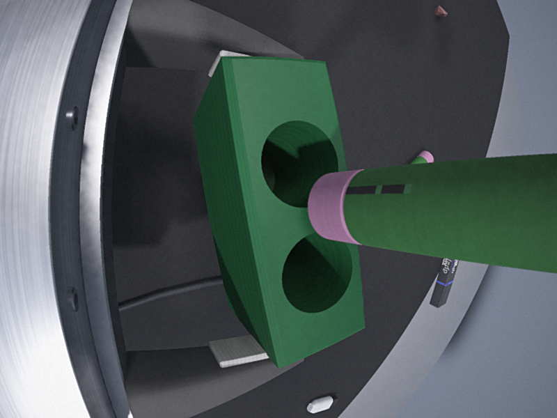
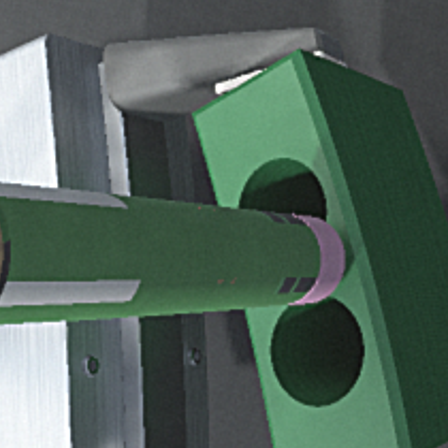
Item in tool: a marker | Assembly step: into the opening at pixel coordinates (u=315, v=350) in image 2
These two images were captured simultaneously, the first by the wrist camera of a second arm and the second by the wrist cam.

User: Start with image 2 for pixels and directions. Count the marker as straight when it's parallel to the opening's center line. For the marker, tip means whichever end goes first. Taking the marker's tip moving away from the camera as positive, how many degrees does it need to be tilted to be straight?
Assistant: -5°
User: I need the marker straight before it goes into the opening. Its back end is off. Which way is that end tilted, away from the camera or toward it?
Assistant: Toward the camera.
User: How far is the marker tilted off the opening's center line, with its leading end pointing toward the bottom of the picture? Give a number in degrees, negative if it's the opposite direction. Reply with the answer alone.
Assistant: -1
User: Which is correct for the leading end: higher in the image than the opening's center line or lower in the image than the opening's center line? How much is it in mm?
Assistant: higher, 17.6 mm
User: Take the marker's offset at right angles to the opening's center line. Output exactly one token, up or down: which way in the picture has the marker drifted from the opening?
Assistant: up
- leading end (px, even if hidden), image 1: (332, 206)
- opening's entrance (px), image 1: (320, 273)
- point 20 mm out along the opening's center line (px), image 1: (373, 293)
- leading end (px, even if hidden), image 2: (308, 260)
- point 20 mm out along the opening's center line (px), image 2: (262, 358)
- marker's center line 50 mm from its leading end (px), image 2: (170, 257)
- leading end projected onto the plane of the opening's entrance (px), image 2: (315, 260)
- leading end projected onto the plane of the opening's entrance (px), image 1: (326, 206)
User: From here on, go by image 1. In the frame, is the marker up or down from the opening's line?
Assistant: It's up from the line in the frame.
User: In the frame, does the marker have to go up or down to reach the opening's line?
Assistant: It has to go down in the frame.
